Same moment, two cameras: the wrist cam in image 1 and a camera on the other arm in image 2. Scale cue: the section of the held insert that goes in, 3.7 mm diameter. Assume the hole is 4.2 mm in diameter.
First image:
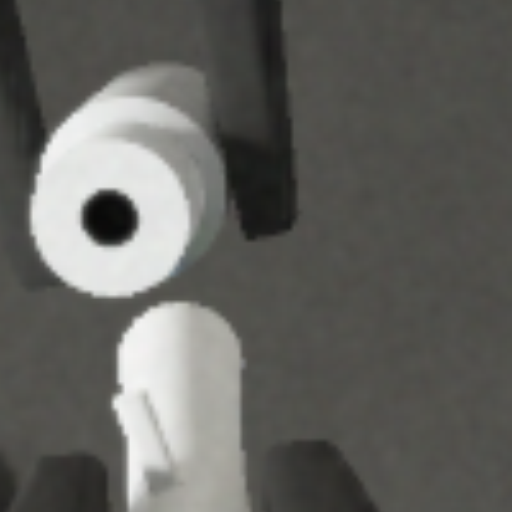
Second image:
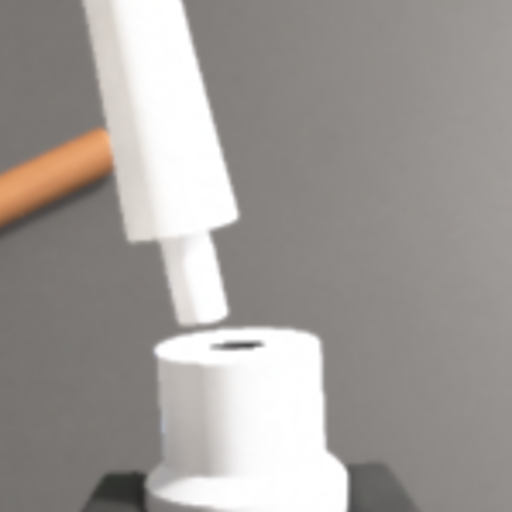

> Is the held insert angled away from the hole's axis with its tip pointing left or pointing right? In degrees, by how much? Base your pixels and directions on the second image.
9° right
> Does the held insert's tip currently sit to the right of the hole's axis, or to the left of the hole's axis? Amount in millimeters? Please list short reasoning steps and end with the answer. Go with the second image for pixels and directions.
Tip at (202, 318), hole at (237, 345)
Gap along the axis ≈ 0.4 mm
Pushed straight in, it lands at (202, 323)
Its miss has a component of 33.5 px left
Scale that way ≈ 13.44 px/mm
Offset = 33.5 / 13.44 = 2.5 mm
Answer: 2.5 mm left
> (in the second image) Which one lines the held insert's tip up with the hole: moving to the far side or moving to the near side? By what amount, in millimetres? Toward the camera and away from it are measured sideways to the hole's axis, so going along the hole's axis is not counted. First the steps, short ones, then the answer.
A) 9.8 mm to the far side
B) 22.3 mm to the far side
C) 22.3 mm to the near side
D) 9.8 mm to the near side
The second image: tip at (202, 318), hole at (237, 345)
The first image: tip at (179, 339), hole at (109, 218)
Let g be the gap along the axis, d the offset away from the second image's camera, and s the offset to the right in the second image
s ≈ -2.5 mm
In the second image it looks 2.2 mm out along the axis: 0.98 g + 0.19 d = 2.2
In the first image it looks 9.5 mm across the axis (right is positive): 0.82 d - 0.58 s = 9.5
Solving: g = 0.3 mm, d = 9.8 mm
Answer: D
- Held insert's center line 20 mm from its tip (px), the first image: (183, 409)
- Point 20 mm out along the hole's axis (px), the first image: (55, 285)
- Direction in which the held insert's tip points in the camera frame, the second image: [0.21, 0.96, 0.20]
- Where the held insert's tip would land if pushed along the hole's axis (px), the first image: (180, 338)
